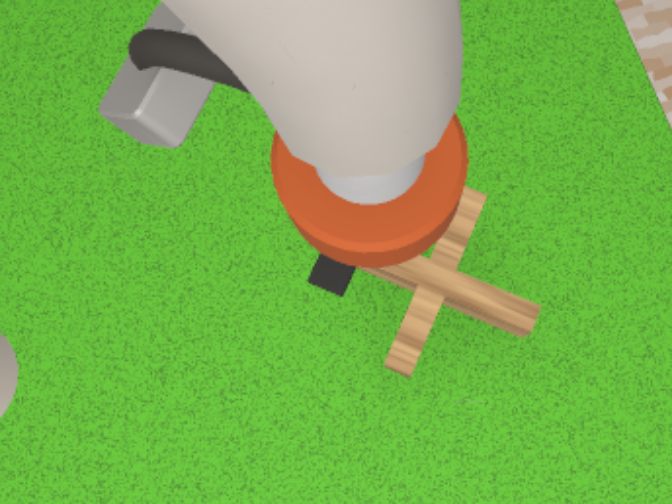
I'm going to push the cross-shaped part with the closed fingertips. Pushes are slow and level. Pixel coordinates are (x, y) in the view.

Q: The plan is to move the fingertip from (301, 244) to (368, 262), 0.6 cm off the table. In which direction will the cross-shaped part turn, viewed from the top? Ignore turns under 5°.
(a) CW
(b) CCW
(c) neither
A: c

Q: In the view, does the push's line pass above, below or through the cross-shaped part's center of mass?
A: Through it

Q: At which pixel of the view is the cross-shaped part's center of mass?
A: (435, 282)
